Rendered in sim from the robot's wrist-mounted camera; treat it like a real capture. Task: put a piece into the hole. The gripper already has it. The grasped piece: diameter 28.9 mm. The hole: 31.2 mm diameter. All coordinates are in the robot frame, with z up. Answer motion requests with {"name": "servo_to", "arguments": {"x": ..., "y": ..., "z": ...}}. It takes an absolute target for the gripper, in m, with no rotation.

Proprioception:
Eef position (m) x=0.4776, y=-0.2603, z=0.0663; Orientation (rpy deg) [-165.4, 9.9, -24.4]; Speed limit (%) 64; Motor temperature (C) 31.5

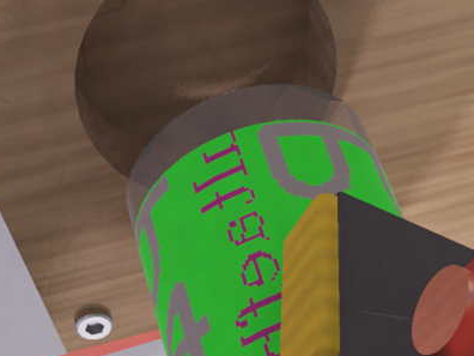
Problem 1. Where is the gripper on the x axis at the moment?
0.4776 m

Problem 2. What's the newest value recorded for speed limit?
64%

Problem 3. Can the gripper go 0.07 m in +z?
{"name": "servo_to", "arguments": {"x": 0.4776, "y": -0.2603, "z": 0.1363}}

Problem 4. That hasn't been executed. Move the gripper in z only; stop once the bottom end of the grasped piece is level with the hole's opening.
{"name": "servo_to", "arguments": {"x": 0.4776, "y": -0.2603, "z": 0.0571}}
